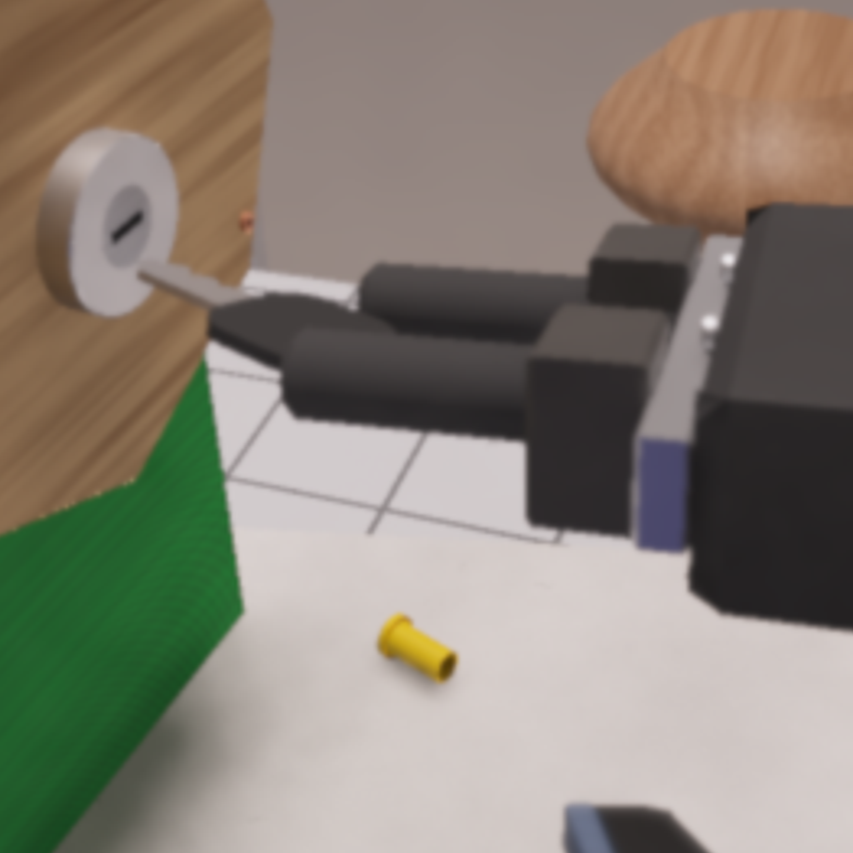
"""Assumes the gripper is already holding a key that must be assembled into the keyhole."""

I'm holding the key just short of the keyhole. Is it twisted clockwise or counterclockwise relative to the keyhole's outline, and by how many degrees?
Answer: Clockwise, 17 degrees.
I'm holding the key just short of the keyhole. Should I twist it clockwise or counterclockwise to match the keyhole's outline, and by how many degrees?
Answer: Counterclockwise, 17 degrees.
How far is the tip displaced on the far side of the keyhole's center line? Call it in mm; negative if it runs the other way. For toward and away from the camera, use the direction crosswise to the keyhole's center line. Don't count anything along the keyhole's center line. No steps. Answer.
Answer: -5
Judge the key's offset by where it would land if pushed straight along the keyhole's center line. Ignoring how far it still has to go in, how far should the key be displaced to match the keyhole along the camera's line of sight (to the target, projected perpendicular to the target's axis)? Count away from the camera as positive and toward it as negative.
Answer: +5 mm
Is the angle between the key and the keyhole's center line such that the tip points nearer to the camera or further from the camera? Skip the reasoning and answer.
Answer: further
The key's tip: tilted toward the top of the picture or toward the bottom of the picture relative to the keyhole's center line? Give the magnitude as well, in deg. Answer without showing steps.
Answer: 8 degrees up
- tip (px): (144, 264)
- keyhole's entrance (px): (127, 226)
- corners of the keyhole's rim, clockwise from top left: (110, 233), (141, 207), (143, 220), (112, 246)
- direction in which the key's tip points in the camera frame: [-0.70, -0.28, 0.66]
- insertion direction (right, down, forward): [-0.84, -0.17, 0.52]
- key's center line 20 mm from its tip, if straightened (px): (247, 286)
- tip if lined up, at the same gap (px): (166, 235)
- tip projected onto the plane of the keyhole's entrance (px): (104, 255)
